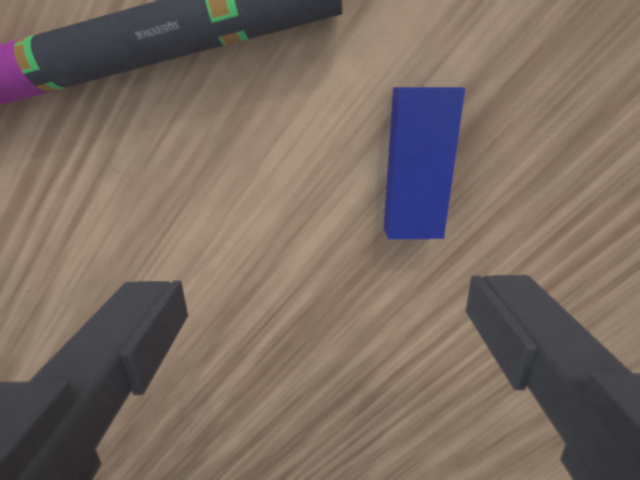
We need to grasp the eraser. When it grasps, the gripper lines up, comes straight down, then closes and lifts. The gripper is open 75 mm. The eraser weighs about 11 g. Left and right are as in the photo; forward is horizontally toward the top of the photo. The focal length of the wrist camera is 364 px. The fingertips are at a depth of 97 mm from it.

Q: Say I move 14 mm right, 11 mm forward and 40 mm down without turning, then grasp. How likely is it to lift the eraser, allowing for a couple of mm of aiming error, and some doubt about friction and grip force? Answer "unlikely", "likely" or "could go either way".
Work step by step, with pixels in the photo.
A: Open fingertips: (257, 209) and (469, 205)
Their height above the table: 16 mm
Way in: clear.
Between the pads: nothing. They close 5 mm short of it.
Answer: unlikely

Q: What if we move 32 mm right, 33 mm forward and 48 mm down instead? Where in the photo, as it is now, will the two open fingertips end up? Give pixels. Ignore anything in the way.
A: (309, 144) and (524, 140)
